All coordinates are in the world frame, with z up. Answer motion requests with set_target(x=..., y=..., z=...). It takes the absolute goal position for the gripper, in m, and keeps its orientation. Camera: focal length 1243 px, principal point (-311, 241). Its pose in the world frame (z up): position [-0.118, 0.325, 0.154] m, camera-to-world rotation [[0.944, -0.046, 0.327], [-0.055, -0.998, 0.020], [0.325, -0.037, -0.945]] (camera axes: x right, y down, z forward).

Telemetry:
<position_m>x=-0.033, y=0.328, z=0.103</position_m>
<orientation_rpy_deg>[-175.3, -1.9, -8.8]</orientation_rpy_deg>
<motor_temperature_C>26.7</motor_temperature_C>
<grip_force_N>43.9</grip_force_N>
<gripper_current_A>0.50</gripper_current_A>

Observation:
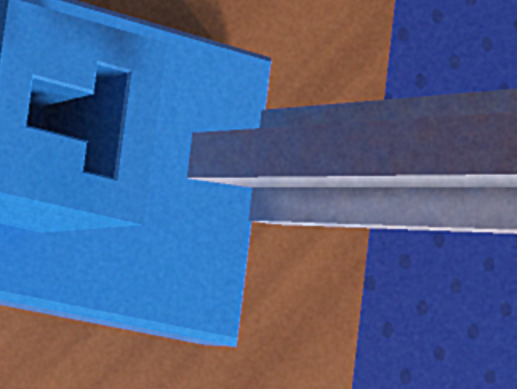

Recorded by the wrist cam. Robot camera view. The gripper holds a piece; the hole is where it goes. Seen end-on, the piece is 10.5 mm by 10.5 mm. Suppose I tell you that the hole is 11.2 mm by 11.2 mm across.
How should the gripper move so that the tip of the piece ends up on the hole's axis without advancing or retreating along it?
set_target(x=-0.040, y=0.335, z=0.103)
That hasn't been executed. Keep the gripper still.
set_target(x=-0.033, y=0.328, z=0.103)
